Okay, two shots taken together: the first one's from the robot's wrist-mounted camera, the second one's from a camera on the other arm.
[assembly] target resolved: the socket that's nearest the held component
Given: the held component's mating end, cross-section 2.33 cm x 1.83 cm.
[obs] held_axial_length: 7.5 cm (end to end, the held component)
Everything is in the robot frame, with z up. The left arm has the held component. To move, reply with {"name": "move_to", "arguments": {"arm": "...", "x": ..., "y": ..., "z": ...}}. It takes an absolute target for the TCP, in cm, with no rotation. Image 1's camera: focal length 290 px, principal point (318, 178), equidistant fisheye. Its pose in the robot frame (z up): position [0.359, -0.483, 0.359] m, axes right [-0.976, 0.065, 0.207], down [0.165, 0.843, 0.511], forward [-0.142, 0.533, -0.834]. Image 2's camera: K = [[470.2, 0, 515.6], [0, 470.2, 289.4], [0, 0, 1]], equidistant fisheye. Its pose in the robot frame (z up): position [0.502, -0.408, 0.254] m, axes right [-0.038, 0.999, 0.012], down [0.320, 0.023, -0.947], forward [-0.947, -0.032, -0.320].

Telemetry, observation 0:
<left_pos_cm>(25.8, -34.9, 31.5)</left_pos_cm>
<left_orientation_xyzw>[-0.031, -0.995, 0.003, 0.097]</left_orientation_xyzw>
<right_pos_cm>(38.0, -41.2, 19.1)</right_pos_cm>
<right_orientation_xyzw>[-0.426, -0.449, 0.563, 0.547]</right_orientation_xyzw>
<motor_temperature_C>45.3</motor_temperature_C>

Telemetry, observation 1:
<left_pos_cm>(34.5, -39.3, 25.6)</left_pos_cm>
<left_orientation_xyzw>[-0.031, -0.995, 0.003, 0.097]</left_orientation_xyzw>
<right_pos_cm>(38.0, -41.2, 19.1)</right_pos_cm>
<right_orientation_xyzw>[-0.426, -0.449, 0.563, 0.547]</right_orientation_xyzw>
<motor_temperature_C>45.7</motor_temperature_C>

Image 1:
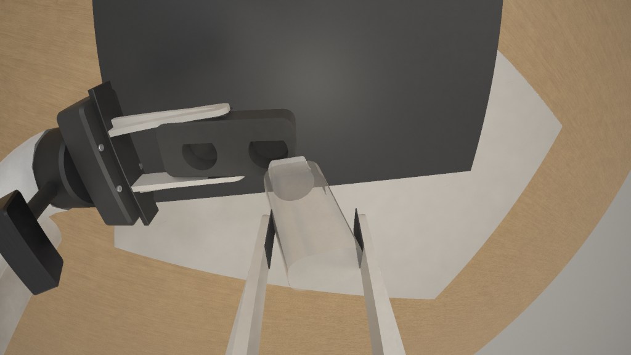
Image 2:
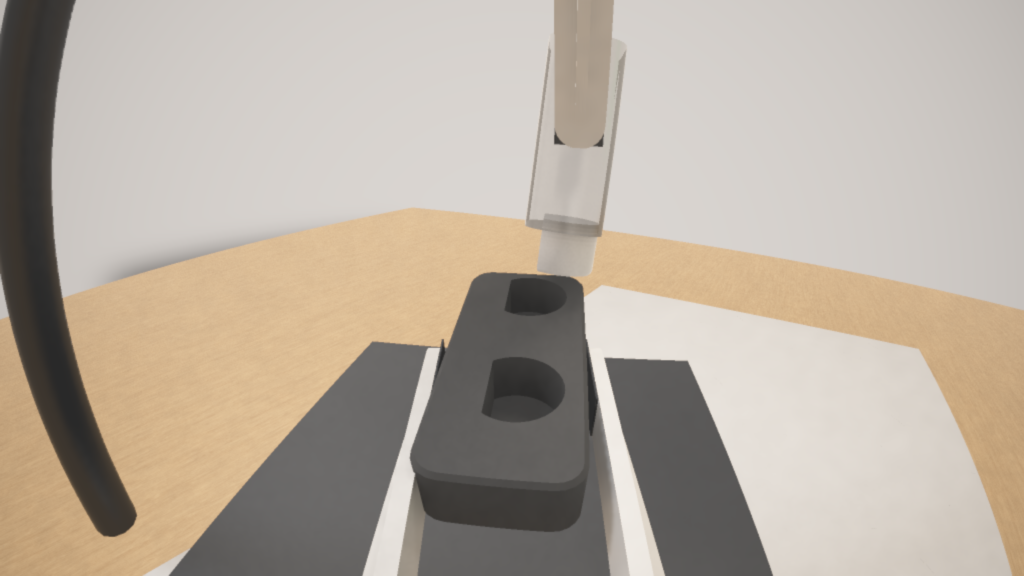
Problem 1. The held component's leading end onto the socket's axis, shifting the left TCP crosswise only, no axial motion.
{"name": "move_to", "arguments": {"arm": "left", "x": 35.6, "y": -40.2, "z": 25.4}}
